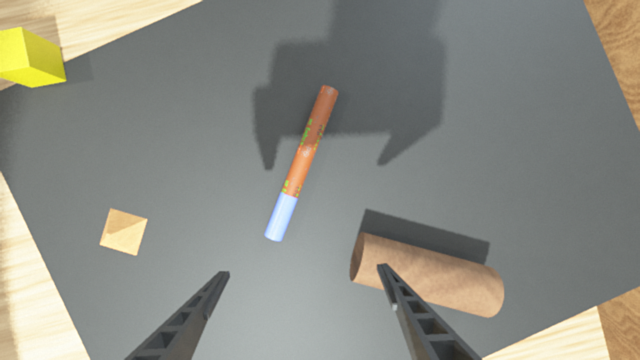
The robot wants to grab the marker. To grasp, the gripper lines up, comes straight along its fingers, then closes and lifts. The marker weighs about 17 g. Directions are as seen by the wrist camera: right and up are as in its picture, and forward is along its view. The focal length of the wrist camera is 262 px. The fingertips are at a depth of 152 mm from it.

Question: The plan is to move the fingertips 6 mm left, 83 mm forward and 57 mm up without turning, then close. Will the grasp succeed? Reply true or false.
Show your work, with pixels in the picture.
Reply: Open fingertips: (255, 176) and (349, 172)
Their height above the table: 5 mm
Way in: clear.
The fingers overlap it by 12 mm from their tips.
Width at the pads: 18 mm
Once gripped, the pads press on it about 20° from head-on.
Weight: about 17 g
Center of mass: (301, 164)
The pads can hold that.
Answer: true

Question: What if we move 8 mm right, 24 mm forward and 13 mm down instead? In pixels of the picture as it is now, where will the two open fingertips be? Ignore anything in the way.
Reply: (254, 280) and (381, 274)

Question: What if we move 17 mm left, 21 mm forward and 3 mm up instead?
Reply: (214, 257) and (343, 251)

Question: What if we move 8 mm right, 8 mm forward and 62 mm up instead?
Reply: (248, 167) and (386, 161)

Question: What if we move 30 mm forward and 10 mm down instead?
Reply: (245, 272) and (367, 266)

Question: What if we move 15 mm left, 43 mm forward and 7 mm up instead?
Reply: (229, 243) and (343, 238)

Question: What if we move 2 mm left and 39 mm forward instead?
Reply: (245, 254) and (362, 249)

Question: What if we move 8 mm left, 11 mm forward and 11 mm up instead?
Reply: (224, 249) and (360, 242)

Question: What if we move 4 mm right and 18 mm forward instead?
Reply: (246, 263) and (377, 257)
